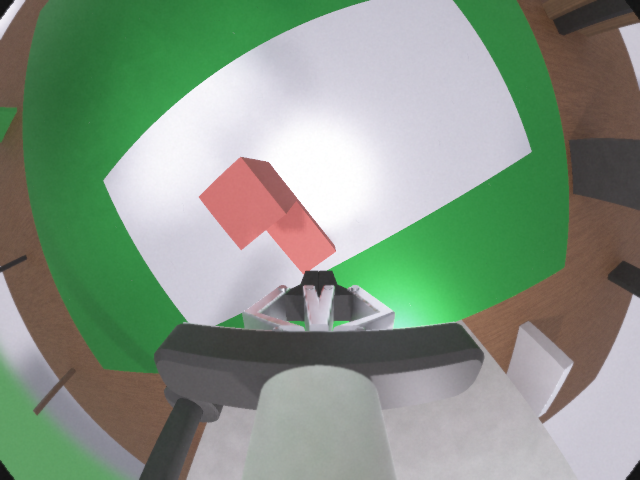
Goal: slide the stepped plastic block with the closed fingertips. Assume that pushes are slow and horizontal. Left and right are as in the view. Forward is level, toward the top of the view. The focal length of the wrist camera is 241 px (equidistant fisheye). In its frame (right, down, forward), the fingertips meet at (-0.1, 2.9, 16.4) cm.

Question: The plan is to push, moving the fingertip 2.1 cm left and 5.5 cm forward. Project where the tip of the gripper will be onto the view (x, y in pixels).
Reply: (285, 202)

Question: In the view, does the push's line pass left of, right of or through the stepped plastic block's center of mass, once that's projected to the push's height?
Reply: Right of it

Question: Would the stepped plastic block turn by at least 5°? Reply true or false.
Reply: true
